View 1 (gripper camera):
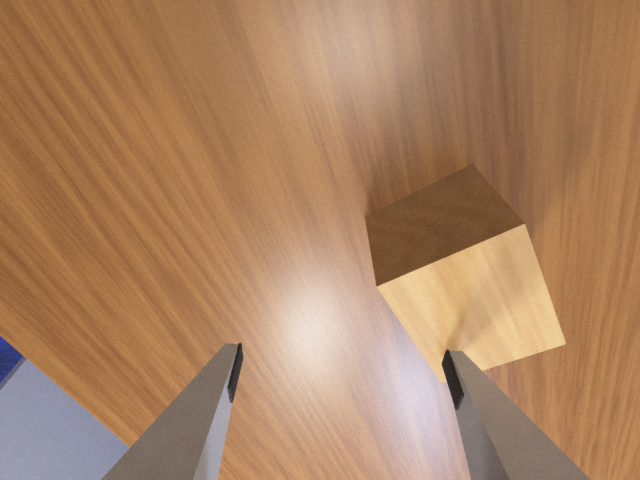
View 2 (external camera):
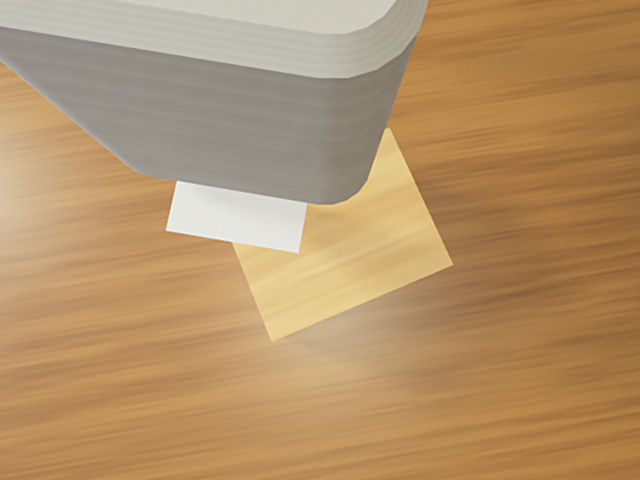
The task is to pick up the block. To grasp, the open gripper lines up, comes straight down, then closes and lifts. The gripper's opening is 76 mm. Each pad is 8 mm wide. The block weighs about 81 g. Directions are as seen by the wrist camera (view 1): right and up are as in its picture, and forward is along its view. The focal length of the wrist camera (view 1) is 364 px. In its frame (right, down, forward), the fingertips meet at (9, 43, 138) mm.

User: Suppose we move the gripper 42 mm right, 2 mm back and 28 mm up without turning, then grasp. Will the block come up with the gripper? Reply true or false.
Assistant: true

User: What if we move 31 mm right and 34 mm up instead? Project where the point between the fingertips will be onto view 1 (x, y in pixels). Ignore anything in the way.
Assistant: (424, 264)

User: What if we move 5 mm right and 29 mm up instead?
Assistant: (354, 277)

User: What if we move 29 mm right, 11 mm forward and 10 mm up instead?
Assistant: (413, 321)

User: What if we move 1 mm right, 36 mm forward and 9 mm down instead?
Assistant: (339, 348)

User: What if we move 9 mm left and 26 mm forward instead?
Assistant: (318, 335)

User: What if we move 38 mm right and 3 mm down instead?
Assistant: (443, 360)
